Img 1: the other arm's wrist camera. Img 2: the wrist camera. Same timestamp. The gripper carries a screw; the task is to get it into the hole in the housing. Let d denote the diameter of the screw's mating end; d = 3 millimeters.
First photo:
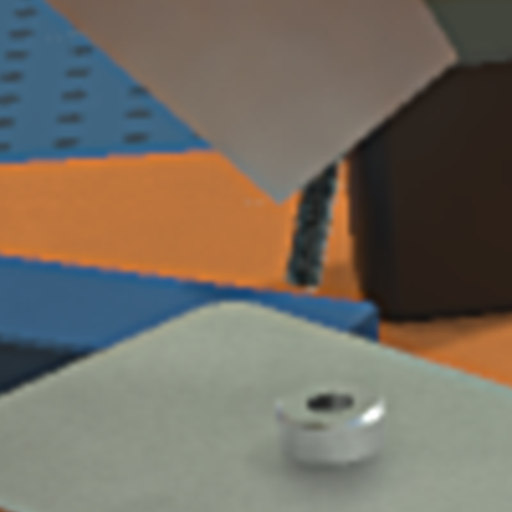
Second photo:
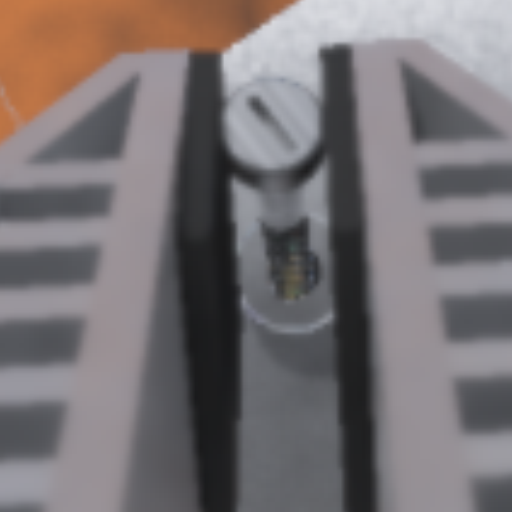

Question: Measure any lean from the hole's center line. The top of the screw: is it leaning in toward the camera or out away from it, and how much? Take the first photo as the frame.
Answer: Out away from the camera, 3.5 degrees
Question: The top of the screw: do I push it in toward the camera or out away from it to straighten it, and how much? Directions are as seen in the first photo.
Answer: In toward the camera, 3.5 degrees
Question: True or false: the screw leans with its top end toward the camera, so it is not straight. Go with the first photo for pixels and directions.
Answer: False
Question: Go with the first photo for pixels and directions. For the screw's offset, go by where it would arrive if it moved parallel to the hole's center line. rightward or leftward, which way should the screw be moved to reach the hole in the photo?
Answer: rightward
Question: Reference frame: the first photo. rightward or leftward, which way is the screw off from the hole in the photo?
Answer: leftward
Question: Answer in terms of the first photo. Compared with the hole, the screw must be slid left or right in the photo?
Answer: Right
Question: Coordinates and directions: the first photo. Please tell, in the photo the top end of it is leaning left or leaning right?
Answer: right
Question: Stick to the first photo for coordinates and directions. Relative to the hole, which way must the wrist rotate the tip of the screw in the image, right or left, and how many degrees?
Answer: Right, 13.8 degrees
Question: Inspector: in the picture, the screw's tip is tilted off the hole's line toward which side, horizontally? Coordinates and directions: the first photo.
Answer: Left
